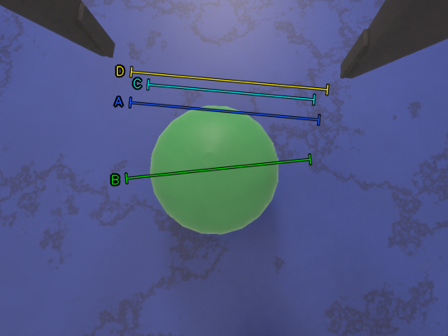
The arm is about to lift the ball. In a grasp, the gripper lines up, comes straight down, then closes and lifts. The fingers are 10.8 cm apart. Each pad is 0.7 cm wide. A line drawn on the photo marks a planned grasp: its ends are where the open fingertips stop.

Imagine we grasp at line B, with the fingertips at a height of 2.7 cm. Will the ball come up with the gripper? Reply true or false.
true
